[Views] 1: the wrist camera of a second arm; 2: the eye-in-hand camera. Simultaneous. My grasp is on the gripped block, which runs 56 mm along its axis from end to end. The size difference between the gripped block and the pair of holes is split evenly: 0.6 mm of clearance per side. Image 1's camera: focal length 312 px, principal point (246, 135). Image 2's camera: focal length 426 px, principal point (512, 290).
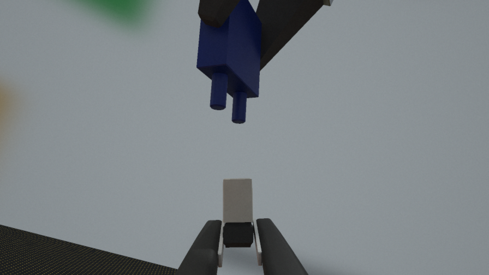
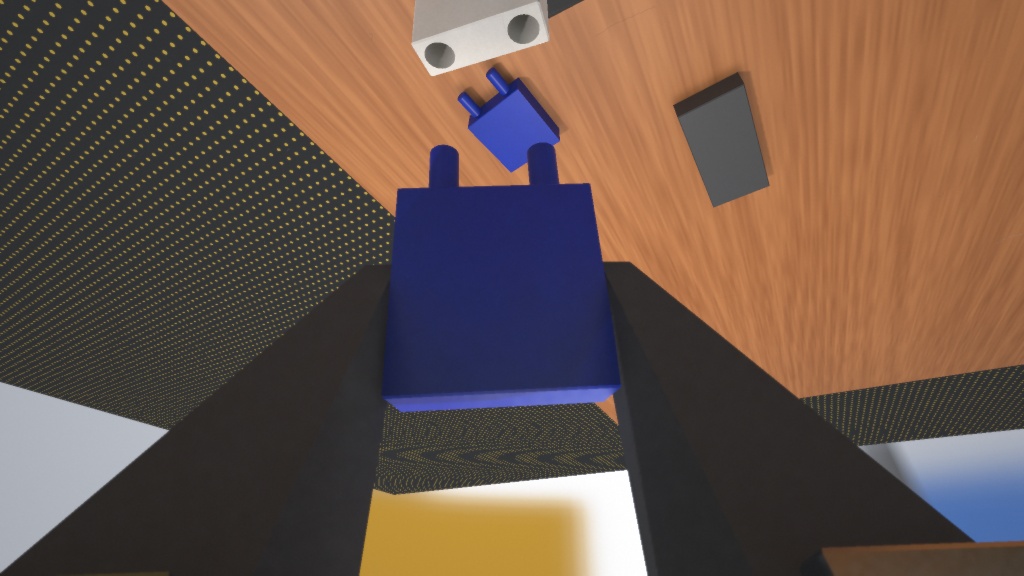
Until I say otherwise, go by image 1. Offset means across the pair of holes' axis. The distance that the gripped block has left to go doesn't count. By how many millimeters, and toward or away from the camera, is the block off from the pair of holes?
1.2 mm toward the camera.

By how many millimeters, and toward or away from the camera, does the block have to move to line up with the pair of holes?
1.2 mm away from the camera.

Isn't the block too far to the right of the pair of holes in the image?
No

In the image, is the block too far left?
Yes

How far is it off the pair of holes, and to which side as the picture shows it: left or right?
4.4 mm to the left

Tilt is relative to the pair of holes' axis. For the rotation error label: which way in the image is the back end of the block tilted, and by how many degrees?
Right, 4°

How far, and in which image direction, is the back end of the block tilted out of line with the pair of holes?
4° to the right

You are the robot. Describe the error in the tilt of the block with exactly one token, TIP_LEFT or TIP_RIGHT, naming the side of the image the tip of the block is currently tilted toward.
TIP_LEFT

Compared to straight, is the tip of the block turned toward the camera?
No

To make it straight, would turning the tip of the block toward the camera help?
Yes

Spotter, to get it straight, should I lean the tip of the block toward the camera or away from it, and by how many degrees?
Toward the camera, 3°
